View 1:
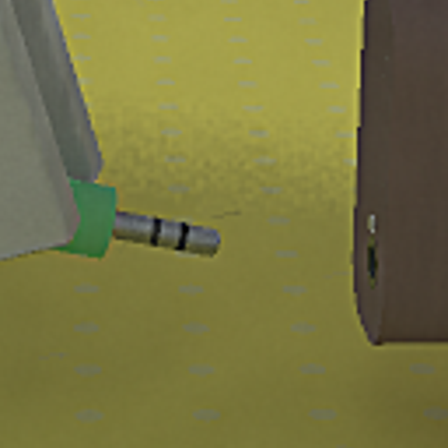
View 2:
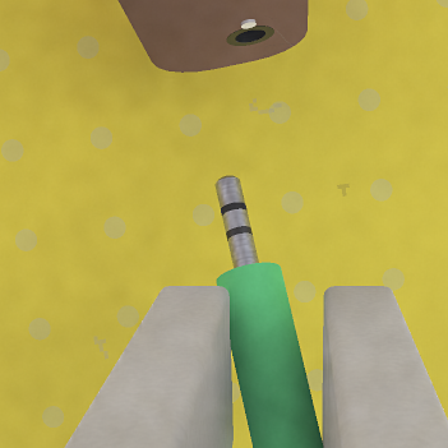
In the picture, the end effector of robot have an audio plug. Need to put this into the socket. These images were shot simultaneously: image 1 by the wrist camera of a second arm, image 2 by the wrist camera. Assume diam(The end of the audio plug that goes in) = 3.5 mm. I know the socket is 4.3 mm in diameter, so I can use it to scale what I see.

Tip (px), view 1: (217, 243)
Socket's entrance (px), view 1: (372, 261)
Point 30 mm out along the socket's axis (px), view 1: (128, 265)
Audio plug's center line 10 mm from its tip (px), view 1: (139, 229)
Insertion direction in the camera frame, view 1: [0.97, -0.02, 0.24]
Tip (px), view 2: (226, 179)
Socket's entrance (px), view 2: (250, 35)
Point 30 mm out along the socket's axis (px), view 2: (294, 251)
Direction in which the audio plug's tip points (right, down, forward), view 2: [-0.23, -0.96, 0.18]
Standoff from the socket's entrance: 18.4 mm
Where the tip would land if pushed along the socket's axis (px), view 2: (199, 46)
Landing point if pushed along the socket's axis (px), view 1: (362, 241)

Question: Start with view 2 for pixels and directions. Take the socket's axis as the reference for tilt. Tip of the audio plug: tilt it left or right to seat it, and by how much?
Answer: Right by 2°

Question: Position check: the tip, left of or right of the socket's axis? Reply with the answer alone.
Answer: Left

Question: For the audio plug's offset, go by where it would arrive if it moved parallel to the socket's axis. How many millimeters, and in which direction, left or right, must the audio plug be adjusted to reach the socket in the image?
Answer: 7.1 mm, right

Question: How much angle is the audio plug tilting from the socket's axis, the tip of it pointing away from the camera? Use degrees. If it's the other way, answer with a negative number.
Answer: 13

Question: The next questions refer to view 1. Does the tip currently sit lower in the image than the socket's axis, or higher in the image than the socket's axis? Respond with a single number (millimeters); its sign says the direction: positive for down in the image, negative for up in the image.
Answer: -2.5

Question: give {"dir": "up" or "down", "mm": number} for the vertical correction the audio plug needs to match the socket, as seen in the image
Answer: {"dir": "down", "mm": 2.5}
